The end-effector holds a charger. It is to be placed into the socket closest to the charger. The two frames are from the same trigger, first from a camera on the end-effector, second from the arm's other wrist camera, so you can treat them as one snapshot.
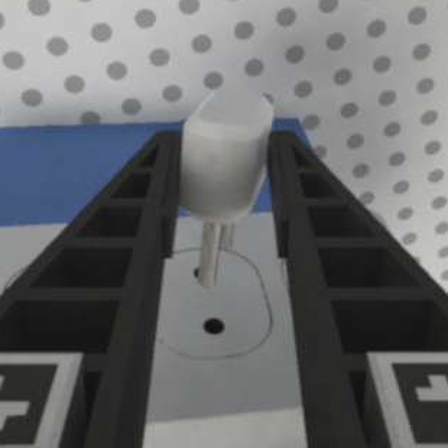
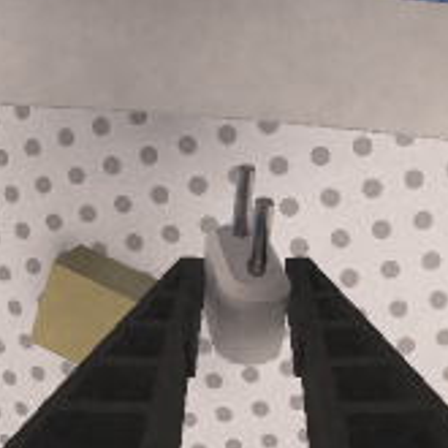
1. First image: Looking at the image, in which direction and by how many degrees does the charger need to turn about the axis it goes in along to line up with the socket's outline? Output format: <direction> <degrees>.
counterclockwise 23
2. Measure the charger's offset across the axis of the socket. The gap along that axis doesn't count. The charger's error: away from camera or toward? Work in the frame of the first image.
Toward the camera.
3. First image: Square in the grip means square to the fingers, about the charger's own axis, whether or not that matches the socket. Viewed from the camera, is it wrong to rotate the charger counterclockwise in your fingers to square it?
No
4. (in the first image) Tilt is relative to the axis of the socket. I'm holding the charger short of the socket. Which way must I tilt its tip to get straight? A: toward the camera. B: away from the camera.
B
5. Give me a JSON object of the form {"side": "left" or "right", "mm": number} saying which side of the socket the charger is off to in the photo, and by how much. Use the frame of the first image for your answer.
{"side": "right", "mm": 1}
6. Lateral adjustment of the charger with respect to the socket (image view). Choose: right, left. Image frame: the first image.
Left
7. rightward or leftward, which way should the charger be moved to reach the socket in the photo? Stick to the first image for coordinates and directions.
leftward
